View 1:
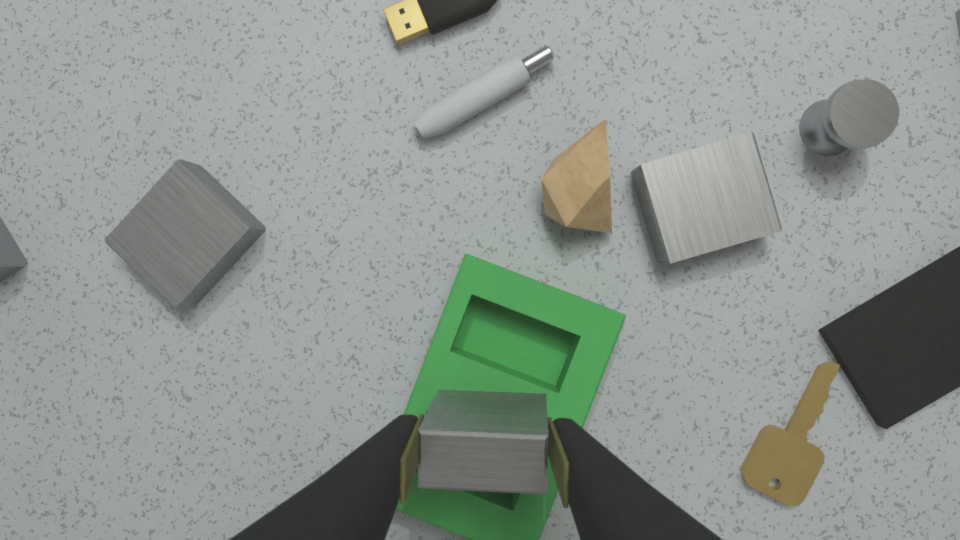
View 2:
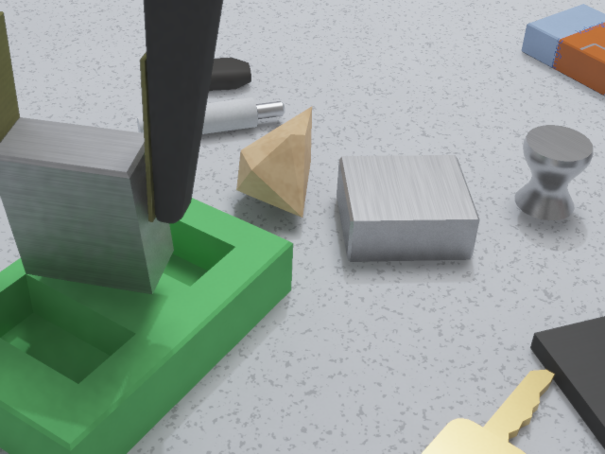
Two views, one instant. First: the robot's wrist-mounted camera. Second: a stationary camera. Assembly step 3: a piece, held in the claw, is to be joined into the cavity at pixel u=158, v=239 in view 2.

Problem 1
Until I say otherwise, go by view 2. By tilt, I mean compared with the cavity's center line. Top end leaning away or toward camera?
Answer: toward
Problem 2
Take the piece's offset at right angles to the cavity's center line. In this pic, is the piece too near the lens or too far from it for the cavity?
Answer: Too near
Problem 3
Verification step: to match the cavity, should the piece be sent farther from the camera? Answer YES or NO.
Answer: YES
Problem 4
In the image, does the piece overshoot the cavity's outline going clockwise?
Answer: No.
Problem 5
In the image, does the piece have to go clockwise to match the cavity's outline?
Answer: Yes.
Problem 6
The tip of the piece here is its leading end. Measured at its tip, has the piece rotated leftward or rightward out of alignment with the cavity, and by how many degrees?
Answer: Rightward, 4°
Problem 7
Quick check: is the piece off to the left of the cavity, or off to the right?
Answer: It's off to the left.
